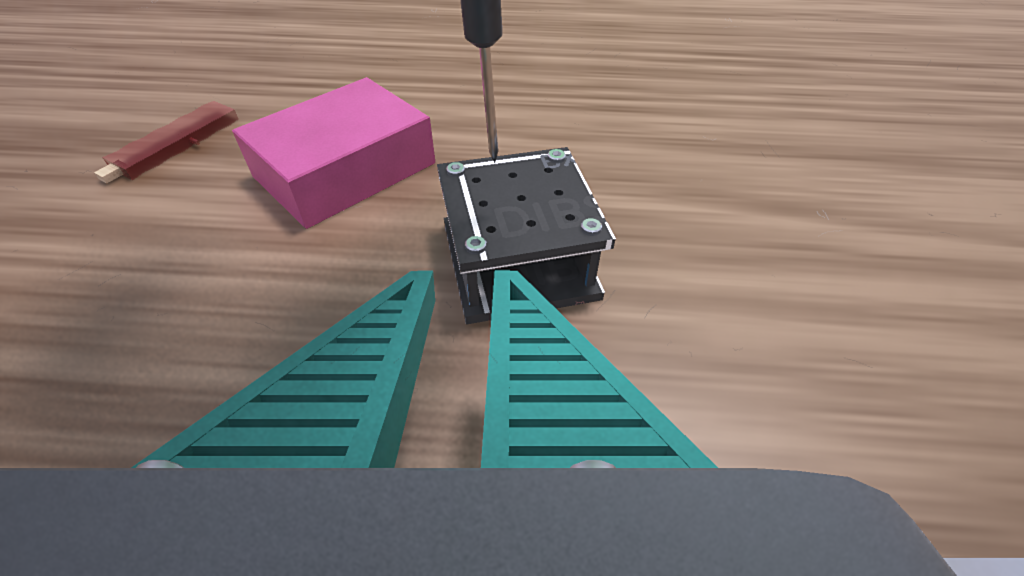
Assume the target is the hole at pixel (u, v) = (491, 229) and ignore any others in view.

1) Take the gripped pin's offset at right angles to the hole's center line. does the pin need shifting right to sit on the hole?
no

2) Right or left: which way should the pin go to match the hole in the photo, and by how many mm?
Left, 1.6 mm

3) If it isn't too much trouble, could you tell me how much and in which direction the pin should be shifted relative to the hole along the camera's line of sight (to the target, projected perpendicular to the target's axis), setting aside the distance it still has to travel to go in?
8.3 mm toward the camera

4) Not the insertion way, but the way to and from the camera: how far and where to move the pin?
8.3 mm closer to the camera

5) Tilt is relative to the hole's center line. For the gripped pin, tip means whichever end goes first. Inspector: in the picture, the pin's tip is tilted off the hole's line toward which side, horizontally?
Right
